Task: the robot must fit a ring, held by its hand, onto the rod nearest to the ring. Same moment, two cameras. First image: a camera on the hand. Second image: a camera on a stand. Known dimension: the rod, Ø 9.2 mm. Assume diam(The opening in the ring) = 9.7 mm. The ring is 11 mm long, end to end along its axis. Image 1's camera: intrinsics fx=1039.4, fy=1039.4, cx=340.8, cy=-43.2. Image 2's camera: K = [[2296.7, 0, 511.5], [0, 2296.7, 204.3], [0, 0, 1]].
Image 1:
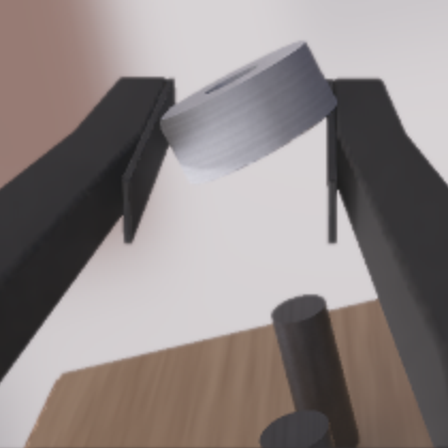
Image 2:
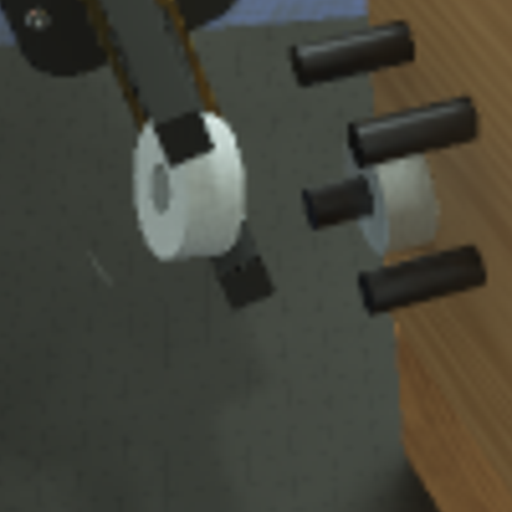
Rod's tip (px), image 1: (298, 308)
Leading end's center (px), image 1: (264, 142)
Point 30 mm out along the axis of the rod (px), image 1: (254, 133)
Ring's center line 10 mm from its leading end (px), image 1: (235, 86)
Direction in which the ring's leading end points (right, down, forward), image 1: [0.46, 0.89, 0.03]
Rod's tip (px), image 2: (355, 145)
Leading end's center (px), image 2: (216, 185)
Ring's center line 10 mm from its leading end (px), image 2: (166, 188)
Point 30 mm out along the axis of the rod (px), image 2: (206, 181)
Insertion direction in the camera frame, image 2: [0.92, -0.23, 0.32]
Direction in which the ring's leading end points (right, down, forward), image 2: [0.86, -0.06, 0.51]
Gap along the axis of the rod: 28.2 mm
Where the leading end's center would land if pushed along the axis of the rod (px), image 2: (355, 151)
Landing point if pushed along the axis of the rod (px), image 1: (305, 306)

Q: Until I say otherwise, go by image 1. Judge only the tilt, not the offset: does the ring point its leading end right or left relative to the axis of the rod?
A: Right

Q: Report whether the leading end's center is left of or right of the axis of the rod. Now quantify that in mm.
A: Right, 1.2 mm

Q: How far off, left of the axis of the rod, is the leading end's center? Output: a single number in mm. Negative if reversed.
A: -1.2

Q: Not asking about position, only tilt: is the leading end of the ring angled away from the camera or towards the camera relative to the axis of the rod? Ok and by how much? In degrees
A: Towards, 7°

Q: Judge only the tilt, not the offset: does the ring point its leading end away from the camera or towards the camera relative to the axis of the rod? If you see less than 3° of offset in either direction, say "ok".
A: Towards

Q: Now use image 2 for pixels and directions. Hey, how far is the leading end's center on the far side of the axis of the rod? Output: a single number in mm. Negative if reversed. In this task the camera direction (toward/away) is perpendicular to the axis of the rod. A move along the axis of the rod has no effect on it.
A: 0.6
